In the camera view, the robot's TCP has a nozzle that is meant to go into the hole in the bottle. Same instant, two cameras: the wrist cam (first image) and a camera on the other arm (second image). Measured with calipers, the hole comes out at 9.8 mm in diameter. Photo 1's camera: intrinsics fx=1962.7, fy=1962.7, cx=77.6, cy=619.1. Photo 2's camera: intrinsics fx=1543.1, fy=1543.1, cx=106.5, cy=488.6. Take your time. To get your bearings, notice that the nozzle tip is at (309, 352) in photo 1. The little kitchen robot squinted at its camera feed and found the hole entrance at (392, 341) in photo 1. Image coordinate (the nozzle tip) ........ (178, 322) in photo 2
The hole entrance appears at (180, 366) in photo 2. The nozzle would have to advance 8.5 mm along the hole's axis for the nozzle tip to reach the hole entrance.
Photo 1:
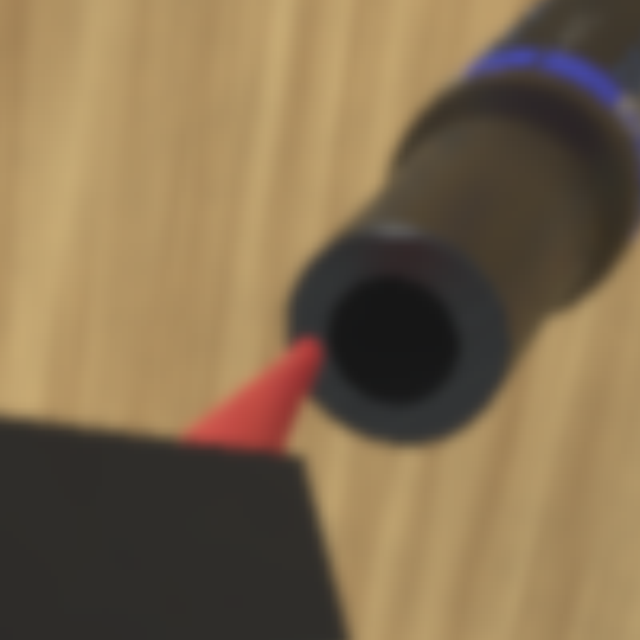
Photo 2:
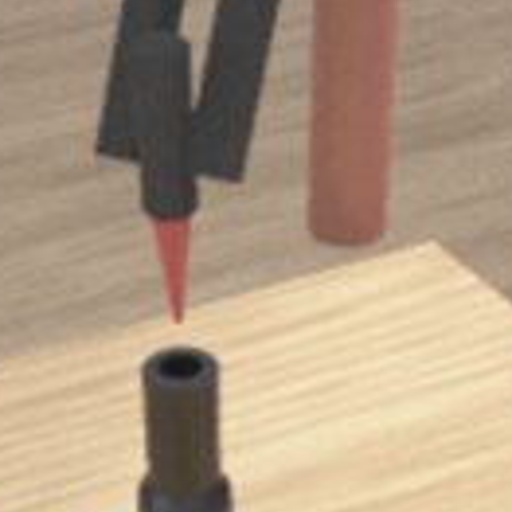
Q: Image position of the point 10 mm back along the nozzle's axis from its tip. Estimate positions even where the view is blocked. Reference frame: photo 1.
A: (262, 415)

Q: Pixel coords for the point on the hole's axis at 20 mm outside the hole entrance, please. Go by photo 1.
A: (300, 452)

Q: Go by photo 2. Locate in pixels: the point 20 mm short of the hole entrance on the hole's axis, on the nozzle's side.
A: (177, 284)

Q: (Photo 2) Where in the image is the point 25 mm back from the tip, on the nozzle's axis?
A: (171, 218)

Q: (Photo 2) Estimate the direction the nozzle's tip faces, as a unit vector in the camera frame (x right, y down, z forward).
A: [0.09, 0.75, 0.65]

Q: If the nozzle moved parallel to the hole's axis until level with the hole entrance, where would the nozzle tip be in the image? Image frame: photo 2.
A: (179, 356)

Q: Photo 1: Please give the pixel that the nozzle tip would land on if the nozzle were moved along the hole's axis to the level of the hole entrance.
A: (347, 309)

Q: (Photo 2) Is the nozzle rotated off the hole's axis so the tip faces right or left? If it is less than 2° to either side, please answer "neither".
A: neither

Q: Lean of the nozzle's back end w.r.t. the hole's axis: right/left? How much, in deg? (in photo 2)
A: 1° left

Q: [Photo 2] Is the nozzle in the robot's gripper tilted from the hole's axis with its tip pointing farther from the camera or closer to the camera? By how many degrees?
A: 3° farther

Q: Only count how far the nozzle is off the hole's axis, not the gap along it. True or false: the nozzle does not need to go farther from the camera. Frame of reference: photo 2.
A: True

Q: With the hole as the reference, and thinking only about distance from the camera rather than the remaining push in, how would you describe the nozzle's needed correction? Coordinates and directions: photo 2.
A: Closer to the camera
